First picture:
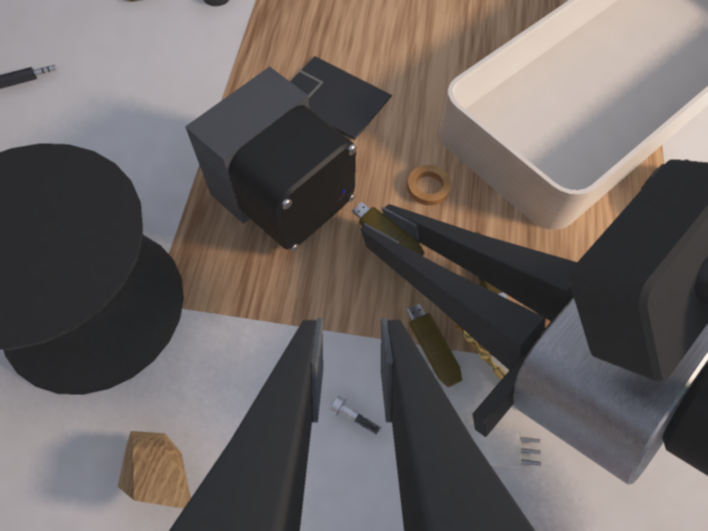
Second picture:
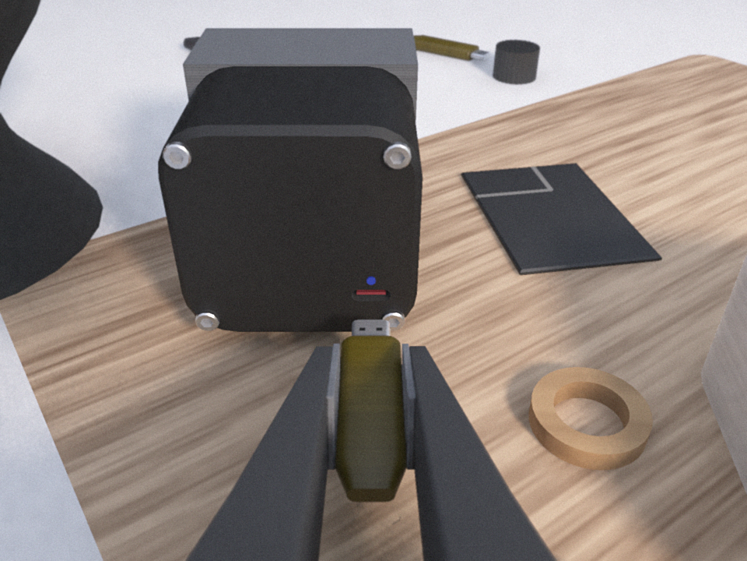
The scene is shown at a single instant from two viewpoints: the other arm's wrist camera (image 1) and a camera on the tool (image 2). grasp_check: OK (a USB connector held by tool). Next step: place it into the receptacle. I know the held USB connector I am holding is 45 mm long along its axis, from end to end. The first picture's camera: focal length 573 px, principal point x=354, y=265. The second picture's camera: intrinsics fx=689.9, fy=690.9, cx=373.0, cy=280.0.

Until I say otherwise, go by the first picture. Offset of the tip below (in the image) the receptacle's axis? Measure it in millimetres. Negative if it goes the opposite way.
0

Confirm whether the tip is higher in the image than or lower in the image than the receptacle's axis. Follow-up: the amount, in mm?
0 mm
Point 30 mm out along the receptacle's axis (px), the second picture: x=371, y=389
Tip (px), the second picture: x=370, y=323
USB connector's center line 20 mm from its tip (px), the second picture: x=370, y=389
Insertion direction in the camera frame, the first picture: [-0.72, -0.62, 0.30]
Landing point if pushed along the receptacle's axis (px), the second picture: x=370, y=296
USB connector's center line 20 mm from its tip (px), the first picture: x=384, y=229
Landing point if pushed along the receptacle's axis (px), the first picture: x=343, y=196
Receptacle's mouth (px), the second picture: x=371, y=295
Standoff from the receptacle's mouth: 10 mm
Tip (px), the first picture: x=356, y=206

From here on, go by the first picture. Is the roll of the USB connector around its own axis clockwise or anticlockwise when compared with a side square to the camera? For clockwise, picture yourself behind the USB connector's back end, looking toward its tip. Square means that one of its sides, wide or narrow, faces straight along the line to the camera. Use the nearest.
Clockwise
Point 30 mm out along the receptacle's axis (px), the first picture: x=384, y=229

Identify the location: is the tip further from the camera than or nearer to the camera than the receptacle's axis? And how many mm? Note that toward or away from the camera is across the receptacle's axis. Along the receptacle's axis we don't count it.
0 mm
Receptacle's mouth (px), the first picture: x=343, y=196
